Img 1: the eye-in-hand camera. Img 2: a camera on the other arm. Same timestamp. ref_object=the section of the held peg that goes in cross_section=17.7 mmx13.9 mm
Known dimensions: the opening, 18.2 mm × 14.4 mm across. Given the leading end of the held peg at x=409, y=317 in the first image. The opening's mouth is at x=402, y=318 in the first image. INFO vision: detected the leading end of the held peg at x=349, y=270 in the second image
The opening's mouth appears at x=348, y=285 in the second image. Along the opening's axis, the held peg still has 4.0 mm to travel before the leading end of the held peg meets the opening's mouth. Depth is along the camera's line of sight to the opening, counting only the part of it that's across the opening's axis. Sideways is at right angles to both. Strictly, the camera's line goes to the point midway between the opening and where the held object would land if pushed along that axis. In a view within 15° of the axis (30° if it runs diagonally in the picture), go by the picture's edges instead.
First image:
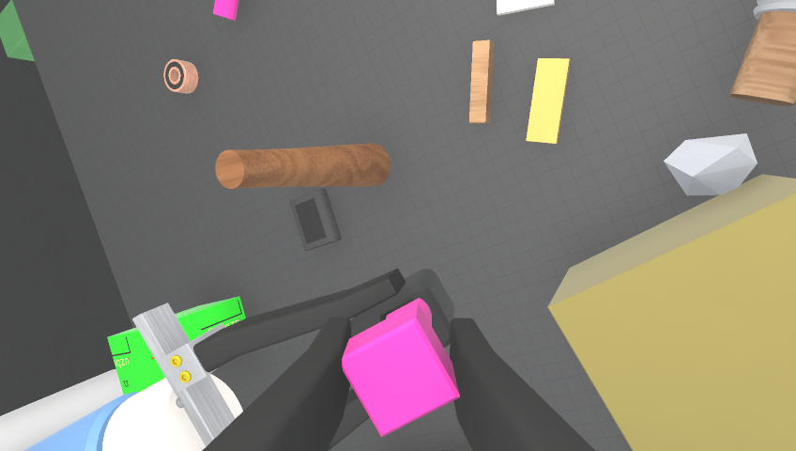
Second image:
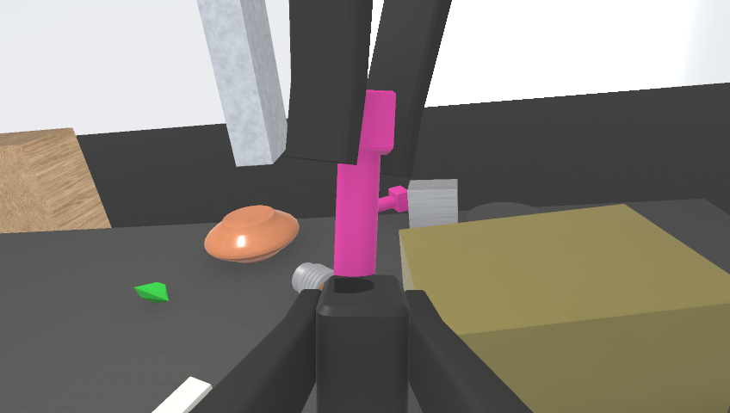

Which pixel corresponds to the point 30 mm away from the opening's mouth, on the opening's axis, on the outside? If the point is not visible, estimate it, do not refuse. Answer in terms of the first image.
x=391, y=342

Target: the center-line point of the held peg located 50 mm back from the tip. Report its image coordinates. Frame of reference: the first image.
x=400, y=366

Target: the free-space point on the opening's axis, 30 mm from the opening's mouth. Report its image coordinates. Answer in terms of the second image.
x=349, y=196

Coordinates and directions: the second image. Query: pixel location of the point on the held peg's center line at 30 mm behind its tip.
x=353, y=183

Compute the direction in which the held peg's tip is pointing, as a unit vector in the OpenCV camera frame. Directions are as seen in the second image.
[-0.04, 1.00, 0.07]

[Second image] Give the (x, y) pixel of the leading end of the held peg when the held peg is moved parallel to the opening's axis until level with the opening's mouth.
x=349, y=282

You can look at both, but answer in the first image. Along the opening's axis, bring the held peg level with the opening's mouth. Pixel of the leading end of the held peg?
x=410, y=314

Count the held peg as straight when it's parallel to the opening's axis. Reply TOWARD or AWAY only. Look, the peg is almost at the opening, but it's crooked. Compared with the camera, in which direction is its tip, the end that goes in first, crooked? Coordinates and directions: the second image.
TOWARD

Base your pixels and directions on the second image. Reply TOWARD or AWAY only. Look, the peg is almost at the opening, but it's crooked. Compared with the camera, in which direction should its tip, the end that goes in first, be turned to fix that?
AWAY

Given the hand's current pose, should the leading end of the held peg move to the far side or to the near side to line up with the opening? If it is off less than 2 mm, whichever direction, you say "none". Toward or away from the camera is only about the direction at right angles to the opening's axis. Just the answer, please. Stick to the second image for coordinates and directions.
Near side

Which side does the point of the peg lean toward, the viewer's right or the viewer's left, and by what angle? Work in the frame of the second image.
The viewer's left, 2°
